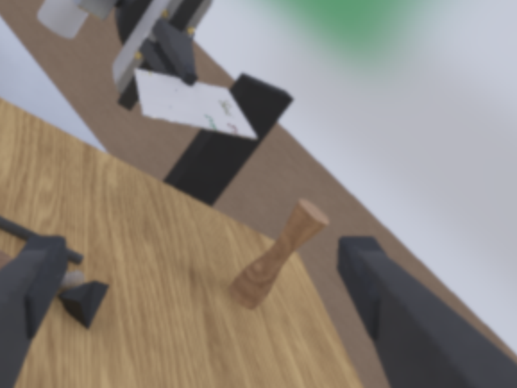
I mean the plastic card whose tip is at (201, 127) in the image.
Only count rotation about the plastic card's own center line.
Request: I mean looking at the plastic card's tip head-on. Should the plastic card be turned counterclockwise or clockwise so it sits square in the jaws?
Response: Clockwise
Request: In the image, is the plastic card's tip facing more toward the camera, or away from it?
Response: Toward
